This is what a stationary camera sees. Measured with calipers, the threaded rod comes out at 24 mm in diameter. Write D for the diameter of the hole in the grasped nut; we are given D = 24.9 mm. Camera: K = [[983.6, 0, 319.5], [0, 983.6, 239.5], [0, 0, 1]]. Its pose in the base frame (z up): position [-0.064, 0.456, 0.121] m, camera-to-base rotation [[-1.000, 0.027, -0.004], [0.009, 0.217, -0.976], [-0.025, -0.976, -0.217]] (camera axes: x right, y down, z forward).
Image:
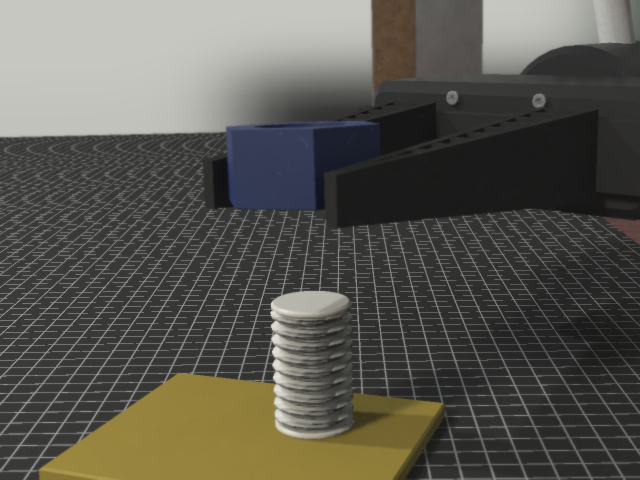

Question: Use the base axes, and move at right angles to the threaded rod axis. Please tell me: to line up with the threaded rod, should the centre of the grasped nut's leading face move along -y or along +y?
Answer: -y
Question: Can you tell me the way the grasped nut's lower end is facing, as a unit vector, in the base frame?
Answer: [-0.01, 0.06, -1.00]
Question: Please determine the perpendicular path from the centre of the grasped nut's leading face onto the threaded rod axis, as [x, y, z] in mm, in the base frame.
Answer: [-1.3, -9.1, 0.0]
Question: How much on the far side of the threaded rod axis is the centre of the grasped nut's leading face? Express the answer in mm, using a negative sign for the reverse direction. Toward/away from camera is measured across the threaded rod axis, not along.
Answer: -9.1
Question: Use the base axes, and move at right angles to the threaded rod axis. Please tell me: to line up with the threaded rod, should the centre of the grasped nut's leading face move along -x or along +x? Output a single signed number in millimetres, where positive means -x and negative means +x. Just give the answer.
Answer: +1.3
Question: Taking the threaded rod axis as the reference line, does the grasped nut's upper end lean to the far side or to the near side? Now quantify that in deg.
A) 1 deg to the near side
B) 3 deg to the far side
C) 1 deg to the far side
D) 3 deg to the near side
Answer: B
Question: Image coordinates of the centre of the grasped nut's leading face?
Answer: (303, 200)
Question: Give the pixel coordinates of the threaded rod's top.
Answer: (310, 301)
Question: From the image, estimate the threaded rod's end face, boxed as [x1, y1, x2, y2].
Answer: [273, 290, 348, 311]
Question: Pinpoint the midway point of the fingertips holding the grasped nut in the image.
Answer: (266, 192)
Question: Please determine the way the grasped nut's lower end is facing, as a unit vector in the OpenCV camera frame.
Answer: [0.03, 0.99, 0.16]
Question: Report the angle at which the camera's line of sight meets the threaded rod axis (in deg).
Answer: 74
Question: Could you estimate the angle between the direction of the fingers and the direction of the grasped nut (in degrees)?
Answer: 88
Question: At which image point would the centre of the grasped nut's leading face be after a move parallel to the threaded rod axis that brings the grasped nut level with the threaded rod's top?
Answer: (306, 310)
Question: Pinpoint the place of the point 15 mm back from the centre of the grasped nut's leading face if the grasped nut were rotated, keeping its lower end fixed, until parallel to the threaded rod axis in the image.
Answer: (301, 145)
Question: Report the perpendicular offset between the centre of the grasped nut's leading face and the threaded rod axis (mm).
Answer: 9.2
